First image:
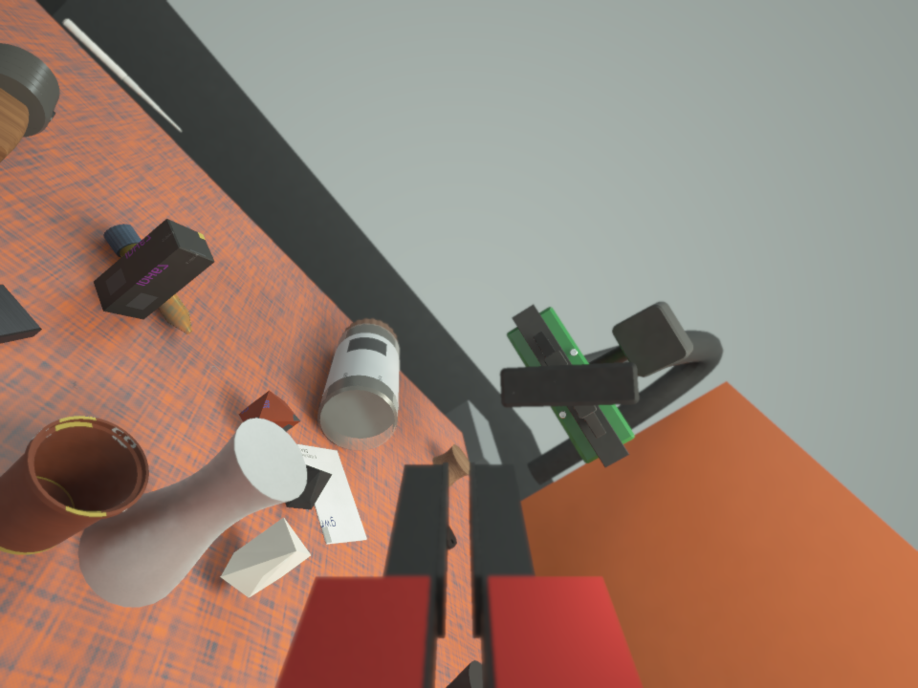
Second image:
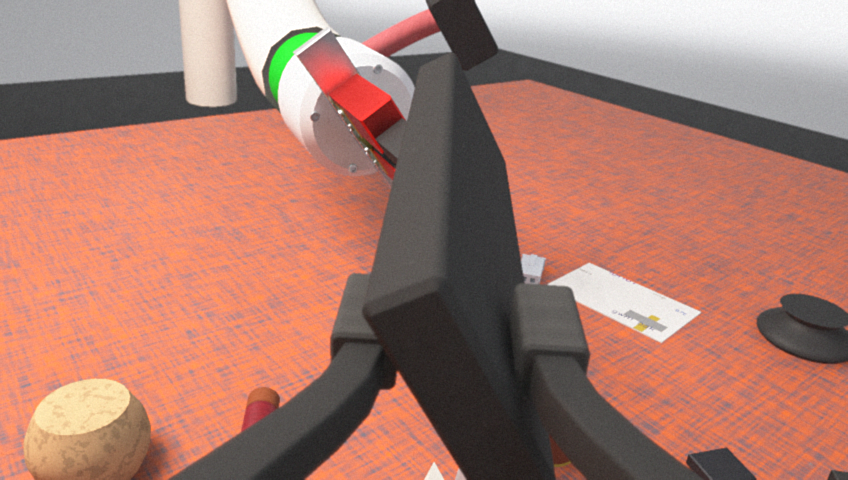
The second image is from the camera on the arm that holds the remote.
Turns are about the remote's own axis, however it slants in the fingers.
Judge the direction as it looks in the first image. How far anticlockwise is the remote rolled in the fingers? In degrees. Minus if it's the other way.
-28.7

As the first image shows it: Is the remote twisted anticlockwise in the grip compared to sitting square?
no
